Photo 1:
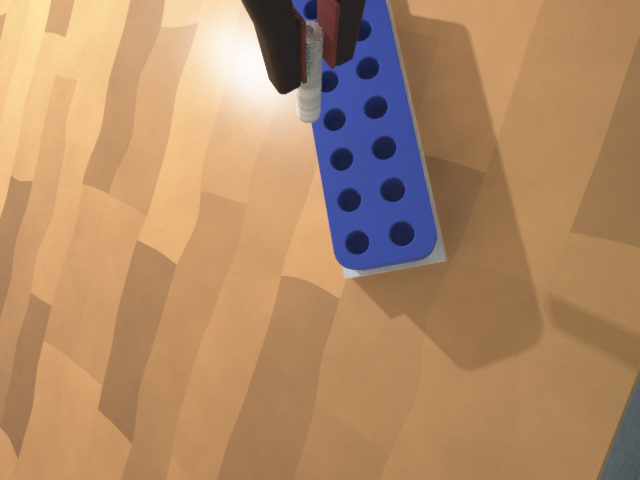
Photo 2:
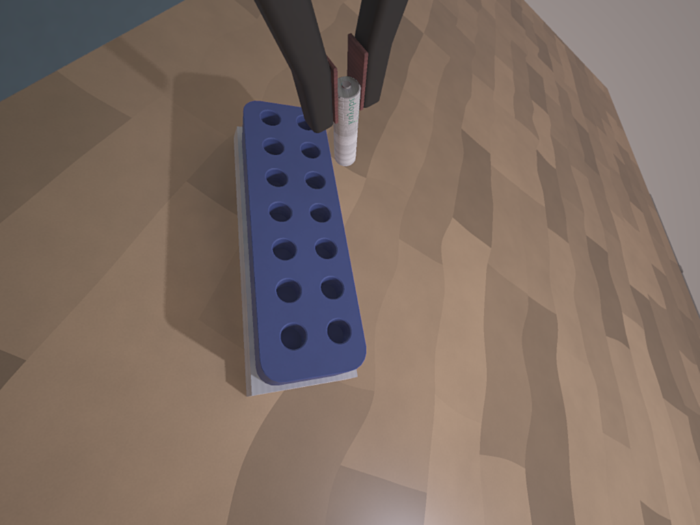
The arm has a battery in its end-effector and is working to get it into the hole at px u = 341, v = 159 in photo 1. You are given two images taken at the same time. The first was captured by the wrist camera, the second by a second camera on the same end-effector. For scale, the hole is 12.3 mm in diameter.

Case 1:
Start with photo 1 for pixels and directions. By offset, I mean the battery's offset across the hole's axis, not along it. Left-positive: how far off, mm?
7.4 mm
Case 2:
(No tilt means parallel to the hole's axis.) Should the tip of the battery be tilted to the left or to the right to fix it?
The tip should be tilted to the right.
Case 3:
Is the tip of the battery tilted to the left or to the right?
The tip is tilted to the left.
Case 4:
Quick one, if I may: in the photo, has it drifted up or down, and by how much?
Up, 10.5 mm
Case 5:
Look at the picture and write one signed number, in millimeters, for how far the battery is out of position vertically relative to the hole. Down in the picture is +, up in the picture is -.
-10.5 mm
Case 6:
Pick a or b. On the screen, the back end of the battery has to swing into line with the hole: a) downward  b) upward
a
